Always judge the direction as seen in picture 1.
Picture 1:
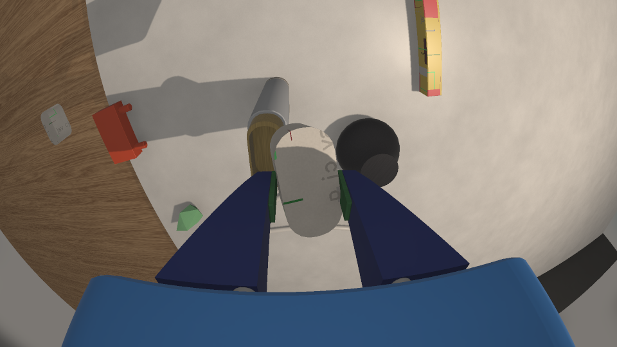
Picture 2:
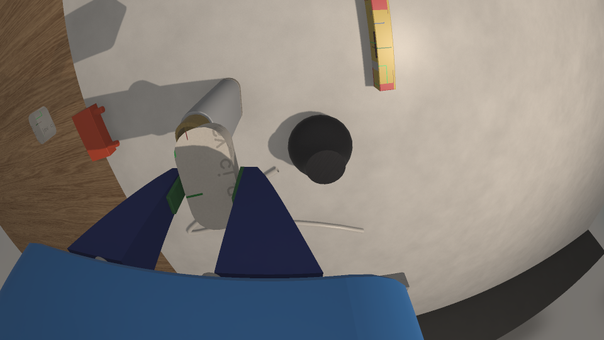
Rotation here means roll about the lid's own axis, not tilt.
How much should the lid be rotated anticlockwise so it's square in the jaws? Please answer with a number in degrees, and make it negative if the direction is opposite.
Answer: -10
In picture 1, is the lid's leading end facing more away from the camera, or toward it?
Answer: Away
